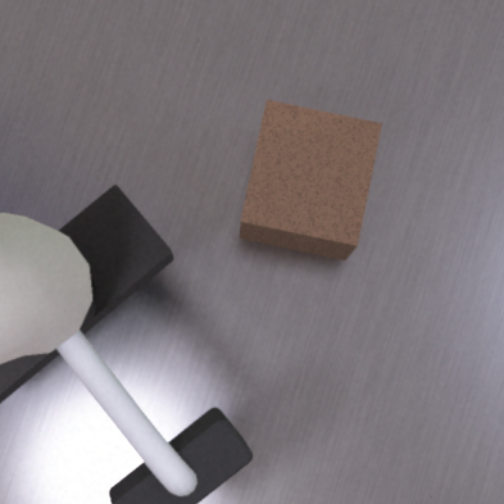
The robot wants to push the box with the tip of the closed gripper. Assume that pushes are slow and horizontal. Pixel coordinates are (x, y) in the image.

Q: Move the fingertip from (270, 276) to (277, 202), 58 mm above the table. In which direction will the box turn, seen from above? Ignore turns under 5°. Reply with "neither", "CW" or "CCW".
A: CW
